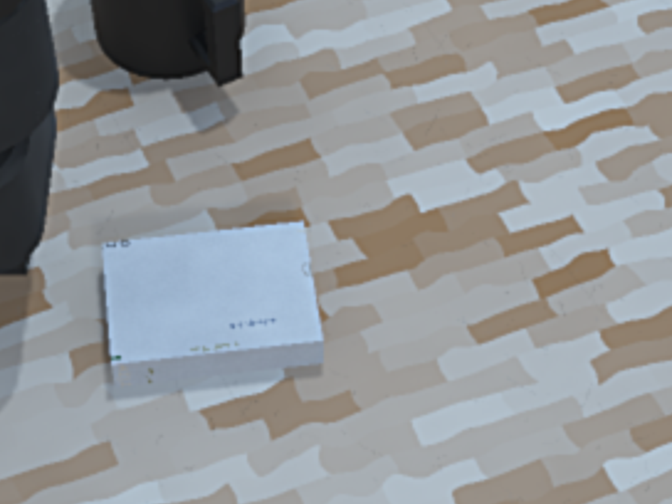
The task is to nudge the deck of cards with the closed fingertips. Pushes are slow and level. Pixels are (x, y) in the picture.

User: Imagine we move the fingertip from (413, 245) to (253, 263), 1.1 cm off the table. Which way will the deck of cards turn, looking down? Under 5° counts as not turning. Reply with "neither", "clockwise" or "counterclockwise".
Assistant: counterclockwise
